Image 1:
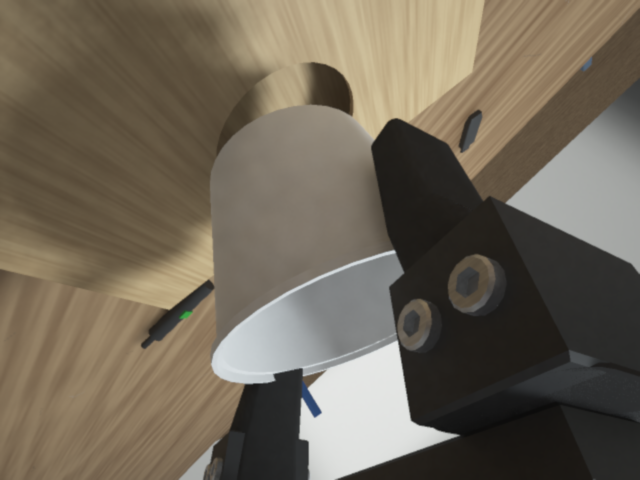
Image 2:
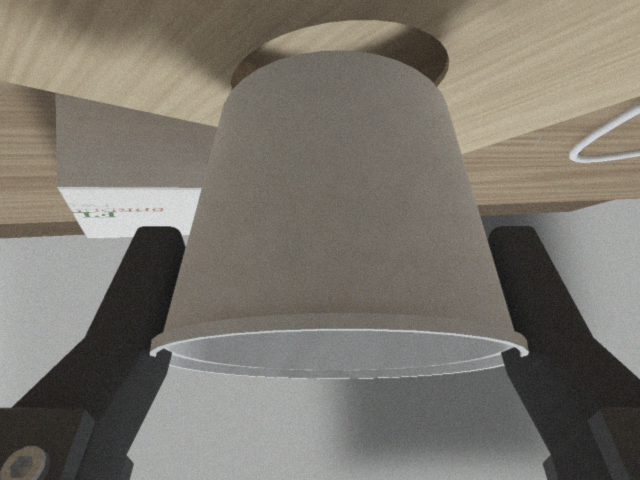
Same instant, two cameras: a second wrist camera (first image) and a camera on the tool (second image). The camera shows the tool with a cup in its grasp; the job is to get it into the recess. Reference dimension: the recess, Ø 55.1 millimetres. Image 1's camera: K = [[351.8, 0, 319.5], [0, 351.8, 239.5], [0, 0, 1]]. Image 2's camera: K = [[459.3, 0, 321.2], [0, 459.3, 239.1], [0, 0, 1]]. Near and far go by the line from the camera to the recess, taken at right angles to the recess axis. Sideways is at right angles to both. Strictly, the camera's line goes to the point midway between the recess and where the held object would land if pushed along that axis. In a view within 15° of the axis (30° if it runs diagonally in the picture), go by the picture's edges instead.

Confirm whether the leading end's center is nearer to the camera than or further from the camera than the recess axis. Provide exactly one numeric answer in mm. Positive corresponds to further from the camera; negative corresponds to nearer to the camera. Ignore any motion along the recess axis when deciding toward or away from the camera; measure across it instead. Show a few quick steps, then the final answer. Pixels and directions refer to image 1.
Image 1: leading end at (294, 177), recess at (290, 140)
Image 2: leading end at (334, 134), recess at (339, 85)
Let g be the gap along the axis, d the offset away from image 1's camera, and s the offset to the right in image 1
s ≈ -7.0 mm
In image 1 it looks 9.1 mm out along the axis: 0.77 g + 0.64 d + 0.02 s = 9.1
In image 2 it looks -2.4 mm across the axis (right is positive): -0.66 d + 0.75 s = -2.4
Solving: g = 15.6 mm, d = -4.3 mm
=> -4.3

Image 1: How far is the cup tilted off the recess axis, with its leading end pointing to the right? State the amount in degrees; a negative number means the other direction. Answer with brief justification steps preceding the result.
Leading end at (294, 177)
50 mm back along its center line: (352, 317)
If it were straight, that would be at (395, 298)
The difference has a component of 42.8 px to the left
At about 3.89 px/mm, that's 42.8 / 3.89 = 11.0 mm
Its tail end leans asin(11.0 / 50) = 13° that way, so its leading end points to the right
=> 13

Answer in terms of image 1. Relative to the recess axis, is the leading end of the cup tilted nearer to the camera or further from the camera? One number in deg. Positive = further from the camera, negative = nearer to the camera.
9

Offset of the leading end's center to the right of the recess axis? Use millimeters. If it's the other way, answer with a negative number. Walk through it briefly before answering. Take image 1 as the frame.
Leading end at (294, 177), recess at (290, 140)
Gap along the axis ≈ 15.7 mm
Pushed straight in, it lands at (269, 148)
Its miss has a component of 20.4 px to the left
Scale that way ≈ 2.9 px/mm
Offset = 20.4 / 2.9 = 7.0 mm
=> -7.0

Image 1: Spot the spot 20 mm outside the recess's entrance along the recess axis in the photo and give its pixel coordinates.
(322, 177)

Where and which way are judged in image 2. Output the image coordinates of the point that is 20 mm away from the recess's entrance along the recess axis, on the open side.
(346, 160)

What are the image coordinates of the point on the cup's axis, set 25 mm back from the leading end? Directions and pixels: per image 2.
(335, 231)

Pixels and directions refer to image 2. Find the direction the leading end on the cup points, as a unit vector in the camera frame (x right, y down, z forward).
[0.00, -0.93, 0.37]

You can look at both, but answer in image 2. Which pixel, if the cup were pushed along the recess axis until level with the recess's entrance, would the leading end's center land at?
(327, 71)
